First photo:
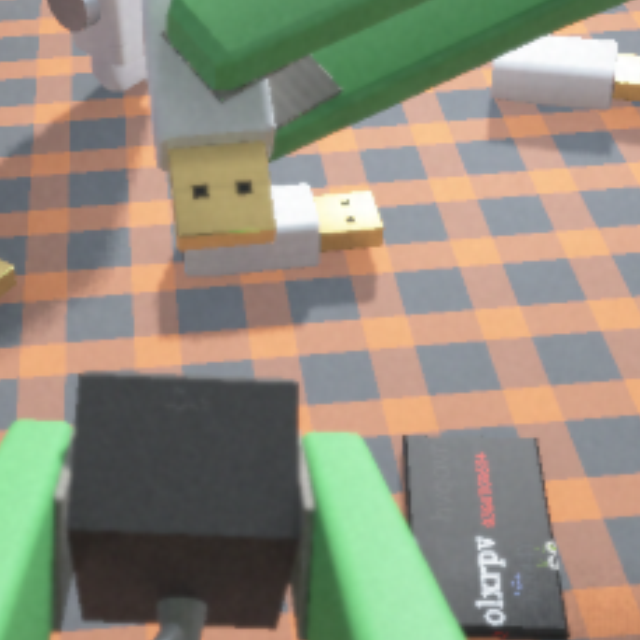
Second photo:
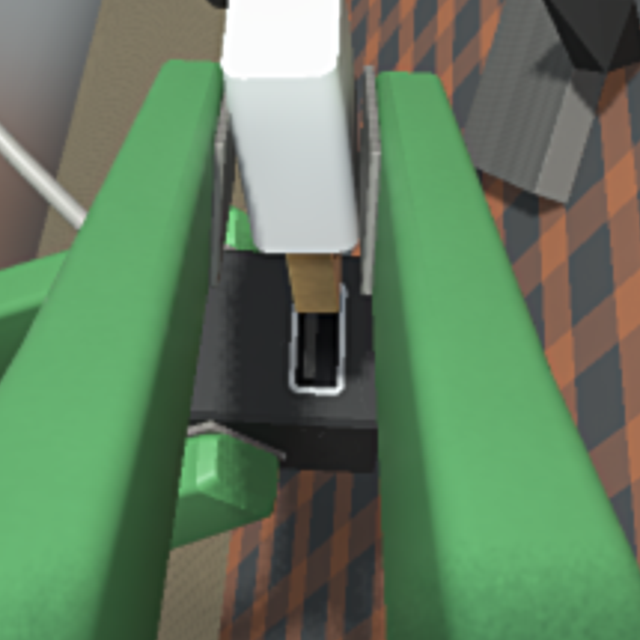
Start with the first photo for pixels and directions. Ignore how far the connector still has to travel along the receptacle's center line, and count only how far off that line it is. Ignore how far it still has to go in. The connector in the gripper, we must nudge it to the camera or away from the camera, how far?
Away from the camera, 1 mm.
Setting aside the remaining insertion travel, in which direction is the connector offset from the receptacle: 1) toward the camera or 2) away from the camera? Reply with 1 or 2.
1
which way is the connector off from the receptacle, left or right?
right
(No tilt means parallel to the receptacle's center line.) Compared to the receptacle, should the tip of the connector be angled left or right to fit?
Left.
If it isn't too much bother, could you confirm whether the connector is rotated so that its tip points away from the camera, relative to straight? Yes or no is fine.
Yes
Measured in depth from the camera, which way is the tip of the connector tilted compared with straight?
Away from the camera
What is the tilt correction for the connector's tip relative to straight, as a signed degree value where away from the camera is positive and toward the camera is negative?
-8°
